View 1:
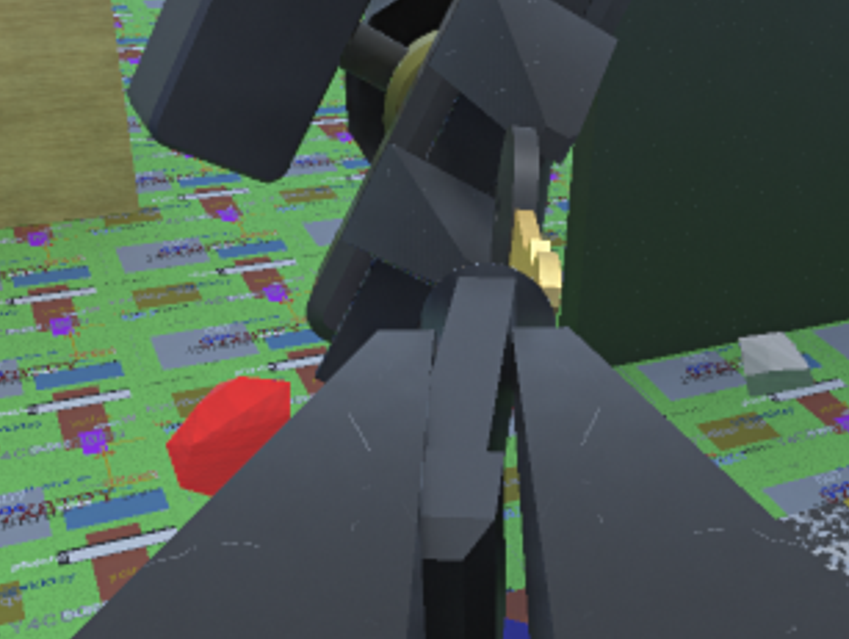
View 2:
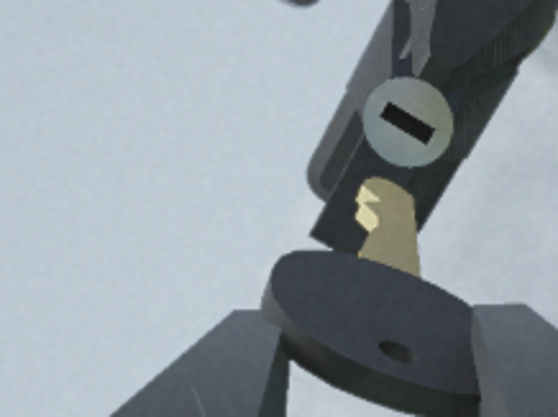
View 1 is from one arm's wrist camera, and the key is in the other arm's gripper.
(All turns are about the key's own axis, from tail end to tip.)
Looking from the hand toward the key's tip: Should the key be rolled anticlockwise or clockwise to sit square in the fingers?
anticlockwise
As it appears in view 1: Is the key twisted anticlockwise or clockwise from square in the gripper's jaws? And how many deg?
anticlockwise, 23 degrees
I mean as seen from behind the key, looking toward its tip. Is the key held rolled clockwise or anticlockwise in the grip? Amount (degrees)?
clockwise, 23 degrees
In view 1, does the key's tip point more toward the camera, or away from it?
toward
